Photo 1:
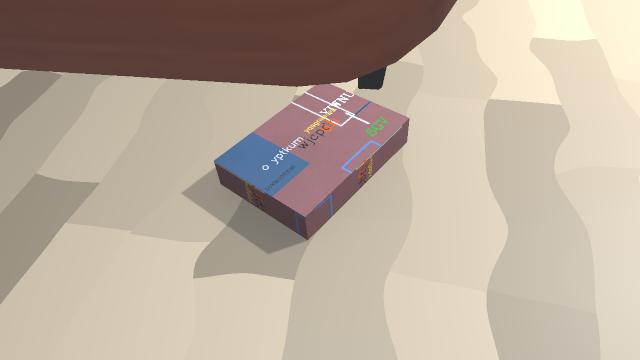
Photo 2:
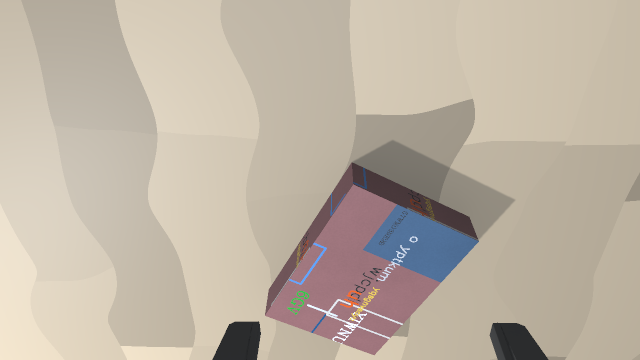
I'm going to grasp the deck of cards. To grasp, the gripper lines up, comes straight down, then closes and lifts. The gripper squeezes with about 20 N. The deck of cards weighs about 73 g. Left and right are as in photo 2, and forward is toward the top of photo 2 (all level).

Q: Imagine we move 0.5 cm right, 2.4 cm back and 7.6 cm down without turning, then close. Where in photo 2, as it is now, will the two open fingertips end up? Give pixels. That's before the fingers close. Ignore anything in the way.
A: (300, 215) and (439, 215)

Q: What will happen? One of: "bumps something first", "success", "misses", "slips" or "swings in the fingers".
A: misses

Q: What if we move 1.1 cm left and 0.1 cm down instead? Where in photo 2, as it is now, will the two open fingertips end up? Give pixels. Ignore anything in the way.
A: (217, 323) and (445, 324)

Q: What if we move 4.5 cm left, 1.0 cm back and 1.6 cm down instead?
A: (110, 302) and (305, 303)

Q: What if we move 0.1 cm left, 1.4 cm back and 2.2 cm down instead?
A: (268, 299) and (456, 300)

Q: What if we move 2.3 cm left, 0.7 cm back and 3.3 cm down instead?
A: (199, 253) and (379, 254)
